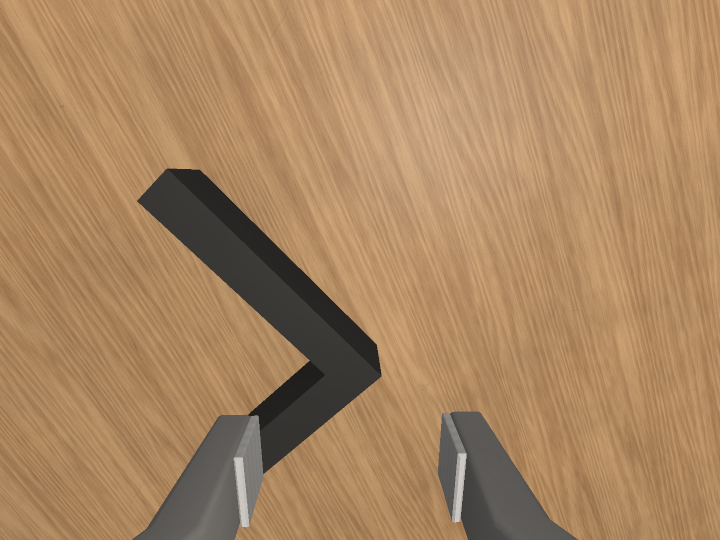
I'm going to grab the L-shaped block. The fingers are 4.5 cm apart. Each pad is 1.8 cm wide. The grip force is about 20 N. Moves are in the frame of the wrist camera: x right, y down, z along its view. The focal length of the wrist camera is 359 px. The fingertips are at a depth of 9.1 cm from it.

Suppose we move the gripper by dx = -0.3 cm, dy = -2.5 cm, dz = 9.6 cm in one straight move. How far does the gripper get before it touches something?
About 6.4 cm
